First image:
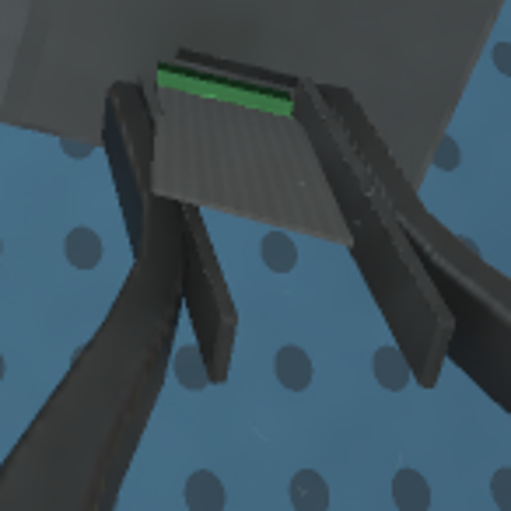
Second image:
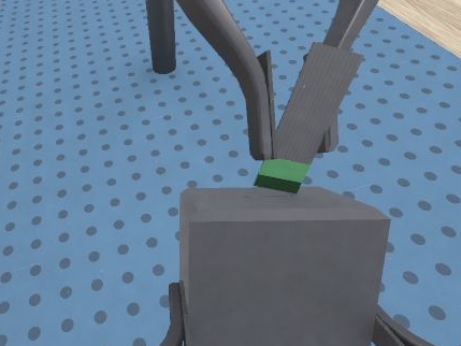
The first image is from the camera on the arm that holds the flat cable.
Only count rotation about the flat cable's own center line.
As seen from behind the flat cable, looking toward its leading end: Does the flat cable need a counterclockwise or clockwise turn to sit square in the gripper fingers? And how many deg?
counterclockwise, 9°
